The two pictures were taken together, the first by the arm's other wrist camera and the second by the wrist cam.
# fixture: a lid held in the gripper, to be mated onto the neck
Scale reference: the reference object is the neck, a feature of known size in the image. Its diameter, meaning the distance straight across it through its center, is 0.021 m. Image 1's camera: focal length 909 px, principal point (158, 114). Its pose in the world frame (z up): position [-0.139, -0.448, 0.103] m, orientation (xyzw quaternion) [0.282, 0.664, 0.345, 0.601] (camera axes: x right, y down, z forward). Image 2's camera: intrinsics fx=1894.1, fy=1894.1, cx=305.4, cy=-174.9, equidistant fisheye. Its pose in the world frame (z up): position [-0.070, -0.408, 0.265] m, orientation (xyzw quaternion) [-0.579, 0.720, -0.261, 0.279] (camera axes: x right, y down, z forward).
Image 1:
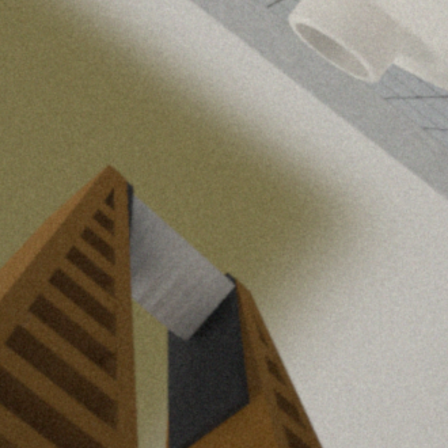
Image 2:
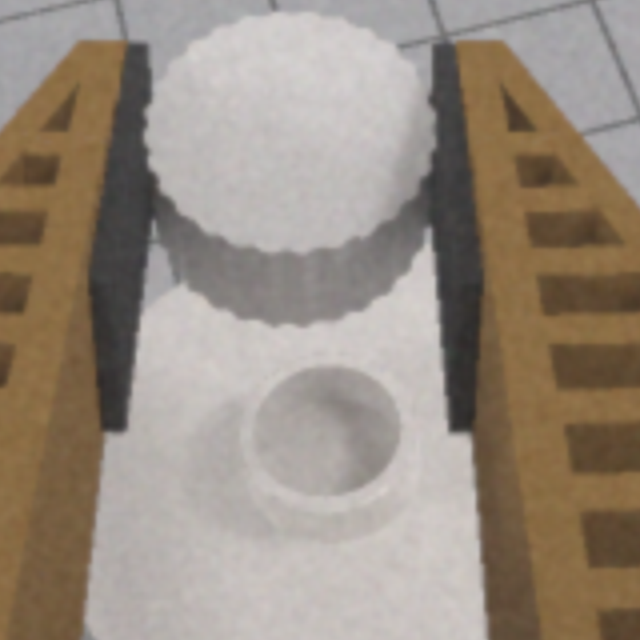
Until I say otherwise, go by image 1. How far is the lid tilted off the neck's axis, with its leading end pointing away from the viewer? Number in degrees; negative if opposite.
3
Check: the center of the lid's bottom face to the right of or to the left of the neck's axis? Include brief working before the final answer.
Leading end at (182, 238), neck at (331, 50)
Gap along the axis ≈ 45.9 mm
Pushed straight on, it lands at (325, 47)
Its miss has a component of 6.9 px to the left
Scale that way ≈ 5.23 px/mm
Offset = 6.9 / 5.23 = 1.3 mm
=> Left
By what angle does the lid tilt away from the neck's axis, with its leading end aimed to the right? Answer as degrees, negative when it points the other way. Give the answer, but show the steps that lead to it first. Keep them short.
Leading end at (182, 238)
10 mm back along its center line: (147, 277)
If it were straight, that would be at (150, 280)
The difference has a component of 4.1 px to the left
At about 5.29 px/mm, that's 4.1 / 5.29 = 0.8 mm
Its back end leans asin(0.8 / 10) = 5° that way, so its leading end points to the right
=> 5
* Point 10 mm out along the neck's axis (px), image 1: (300, 92)
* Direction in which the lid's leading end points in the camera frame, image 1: [0.66, -0.74, 0.09]
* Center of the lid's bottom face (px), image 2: (292, 206)
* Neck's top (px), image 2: (326, 430)
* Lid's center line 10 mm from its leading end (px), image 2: (290, 149)
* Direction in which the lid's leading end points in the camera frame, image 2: [0.01, 0.69, 0.73]
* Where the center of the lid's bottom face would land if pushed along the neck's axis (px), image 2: (333, 418)
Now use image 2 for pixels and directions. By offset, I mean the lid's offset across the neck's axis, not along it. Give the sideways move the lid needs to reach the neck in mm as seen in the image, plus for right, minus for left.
-1.0 mm
